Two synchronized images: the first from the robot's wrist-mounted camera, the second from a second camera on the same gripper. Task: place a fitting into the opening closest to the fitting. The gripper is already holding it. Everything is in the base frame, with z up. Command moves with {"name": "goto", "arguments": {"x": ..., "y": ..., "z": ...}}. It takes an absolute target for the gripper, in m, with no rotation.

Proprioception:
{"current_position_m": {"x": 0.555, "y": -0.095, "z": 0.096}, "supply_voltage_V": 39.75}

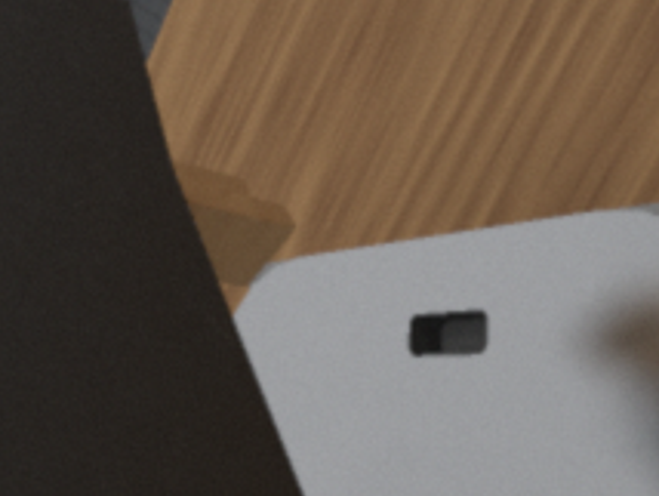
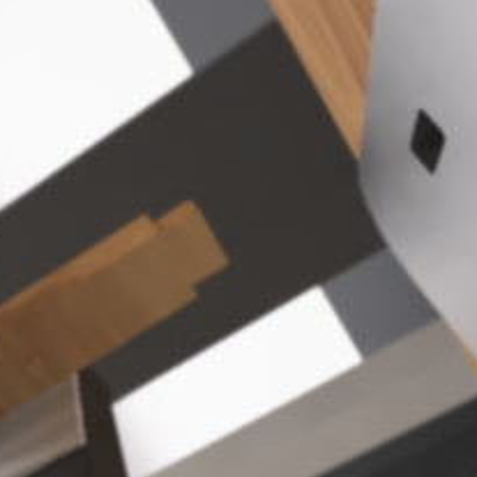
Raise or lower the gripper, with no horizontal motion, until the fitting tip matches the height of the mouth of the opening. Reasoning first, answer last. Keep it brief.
Now at {"x": 0.555, "y": -0.095, "z": 0.096}
Move by {"x": 0.000, "y": 0.000, "z": -0.027}
x: 0.555 + 0.000 = 0.555
y: -0.095 + 0.000 = -0.095
z: 0.096 - 0.027 = 0.069
Answer: {"name": "goto", "arguments": {"x": 0.555, "y": -0.095, "z": 0.069}}
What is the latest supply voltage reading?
39.75 V
